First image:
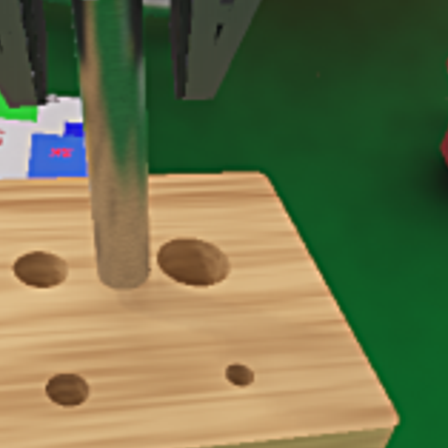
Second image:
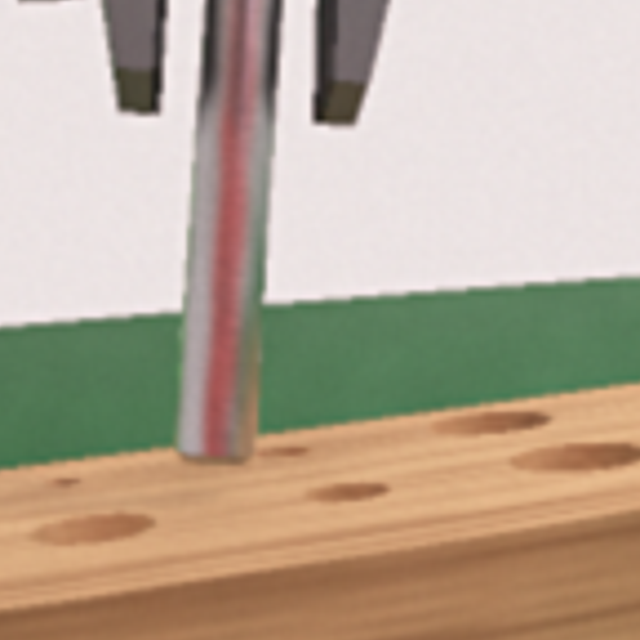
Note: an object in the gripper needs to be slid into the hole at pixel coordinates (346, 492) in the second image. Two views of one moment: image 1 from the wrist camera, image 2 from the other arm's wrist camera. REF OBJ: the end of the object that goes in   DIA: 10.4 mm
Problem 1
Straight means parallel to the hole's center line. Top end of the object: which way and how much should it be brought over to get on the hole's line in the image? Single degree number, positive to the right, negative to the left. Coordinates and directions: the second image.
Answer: -9°
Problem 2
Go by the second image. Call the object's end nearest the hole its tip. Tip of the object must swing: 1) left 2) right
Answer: 2
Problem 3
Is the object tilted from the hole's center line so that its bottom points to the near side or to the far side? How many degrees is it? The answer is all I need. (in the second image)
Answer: 6° to the near side
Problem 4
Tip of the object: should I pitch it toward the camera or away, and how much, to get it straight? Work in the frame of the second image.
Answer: Away, 6°
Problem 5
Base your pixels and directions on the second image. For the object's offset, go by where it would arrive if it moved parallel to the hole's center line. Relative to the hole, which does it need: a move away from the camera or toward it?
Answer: toward
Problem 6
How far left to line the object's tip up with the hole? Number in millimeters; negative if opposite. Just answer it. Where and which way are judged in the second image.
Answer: -16.3
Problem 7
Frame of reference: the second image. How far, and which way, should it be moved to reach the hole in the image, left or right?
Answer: 16.3 mm right
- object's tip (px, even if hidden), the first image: [124, 274]
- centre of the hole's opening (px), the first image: [41, 269]
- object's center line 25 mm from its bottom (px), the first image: [118, 176]
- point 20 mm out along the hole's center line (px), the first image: [46, 187]
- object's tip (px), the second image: [213, 463]
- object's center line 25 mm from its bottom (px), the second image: [226, 264]
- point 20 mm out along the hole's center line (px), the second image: [332, 332]
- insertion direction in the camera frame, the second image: [0.09, 0.99, 0.14]
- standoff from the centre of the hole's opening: 4.4 mm
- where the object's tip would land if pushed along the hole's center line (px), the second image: [217, 497]
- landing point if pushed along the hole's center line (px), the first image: [121, 291]
